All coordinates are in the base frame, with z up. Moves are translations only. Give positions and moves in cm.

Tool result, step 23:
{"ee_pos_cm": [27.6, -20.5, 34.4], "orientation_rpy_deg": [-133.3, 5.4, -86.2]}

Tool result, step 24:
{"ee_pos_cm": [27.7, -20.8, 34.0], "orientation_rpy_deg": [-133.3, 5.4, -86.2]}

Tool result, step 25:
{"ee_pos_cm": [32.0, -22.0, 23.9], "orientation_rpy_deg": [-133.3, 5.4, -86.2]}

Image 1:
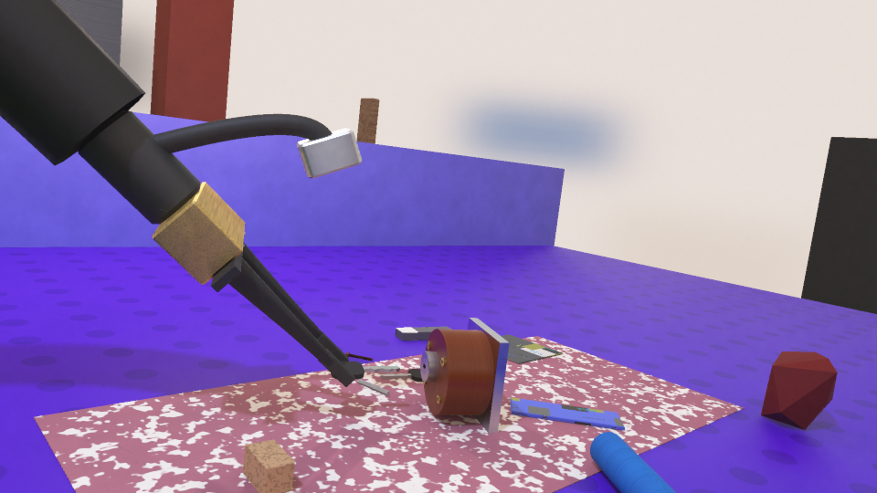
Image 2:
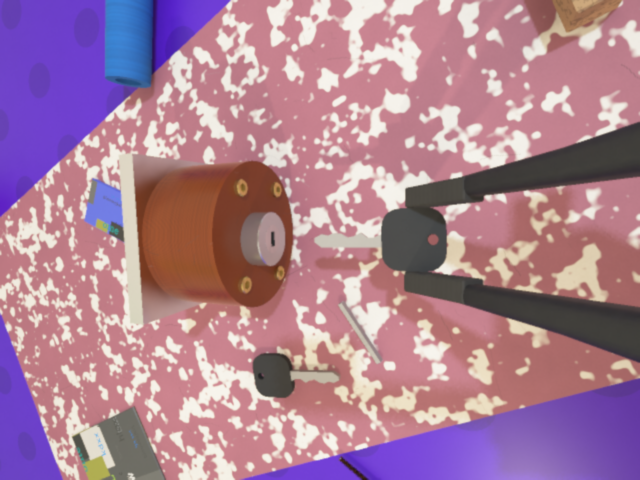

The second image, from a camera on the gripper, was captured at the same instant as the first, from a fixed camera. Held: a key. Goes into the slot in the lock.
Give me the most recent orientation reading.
[-133.3, 5.4, -86.2]
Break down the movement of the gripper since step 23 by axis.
[4.4, -1.5, -10.5]
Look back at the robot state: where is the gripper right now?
[32.0, -22.0, 23.9]
